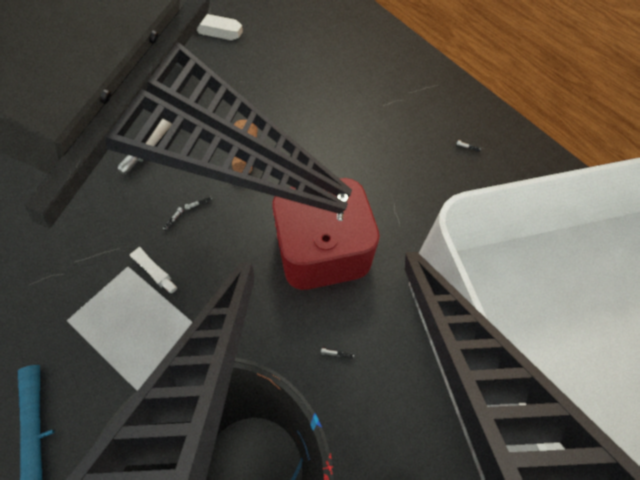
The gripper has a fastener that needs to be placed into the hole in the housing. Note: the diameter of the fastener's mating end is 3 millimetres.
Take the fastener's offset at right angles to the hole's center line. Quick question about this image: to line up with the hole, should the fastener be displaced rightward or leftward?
It should be displaced leftward.
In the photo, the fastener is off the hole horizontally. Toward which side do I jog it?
The left side
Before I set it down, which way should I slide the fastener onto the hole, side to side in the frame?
Left
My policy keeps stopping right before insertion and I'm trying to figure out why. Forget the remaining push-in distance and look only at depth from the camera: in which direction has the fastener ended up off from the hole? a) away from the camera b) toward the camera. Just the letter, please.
a
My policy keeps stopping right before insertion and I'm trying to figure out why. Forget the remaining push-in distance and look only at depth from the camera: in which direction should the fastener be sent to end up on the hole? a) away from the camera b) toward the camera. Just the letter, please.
b
